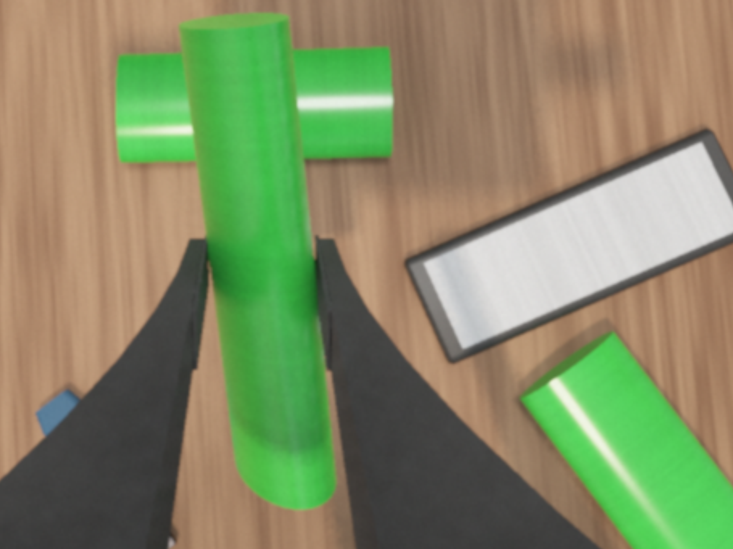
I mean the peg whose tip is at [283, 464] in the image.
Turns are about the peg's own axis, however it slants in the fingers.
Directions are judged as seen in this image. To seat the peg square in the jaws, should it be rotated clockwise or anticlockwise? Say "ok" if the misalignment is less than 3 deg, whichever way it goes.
Clockwise
